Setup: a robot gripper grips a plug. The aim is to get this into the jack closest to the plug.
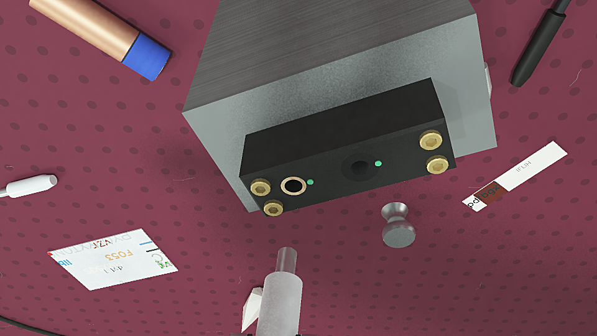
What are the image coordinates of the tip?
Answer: (287, 250)

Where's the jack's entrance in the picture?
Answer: (293, 186)

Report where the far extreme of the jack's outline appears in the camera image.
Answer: (293, 192)

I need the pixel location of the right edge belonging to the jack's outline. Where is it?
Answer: (302, 186)

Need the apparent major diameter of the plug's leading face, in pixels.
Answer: 13

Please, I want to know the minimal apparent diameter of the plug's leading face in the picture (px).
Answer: 8

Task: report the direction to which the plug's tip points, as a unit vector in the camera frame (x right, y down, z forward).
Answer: [0.09, -0.67, 0.73]

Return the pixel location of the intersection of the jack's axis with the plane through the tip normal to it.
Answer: (291, 243)

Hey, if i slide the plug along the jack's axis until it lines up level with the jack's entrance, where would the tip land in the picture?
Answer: (290, 193)

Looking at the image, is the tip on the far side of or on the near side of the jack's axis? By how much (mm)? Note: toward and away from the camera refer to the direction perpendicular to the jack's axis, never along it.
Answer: 3.4 mm to the far side

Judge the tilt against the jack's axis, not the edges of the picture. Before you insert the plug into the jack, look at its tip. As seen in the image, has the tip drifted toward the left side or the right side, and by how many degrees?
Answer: The right side, 4 degrees

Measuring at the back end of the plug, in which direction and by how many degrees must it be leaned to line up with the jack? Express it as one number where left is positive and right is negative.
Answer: -4°
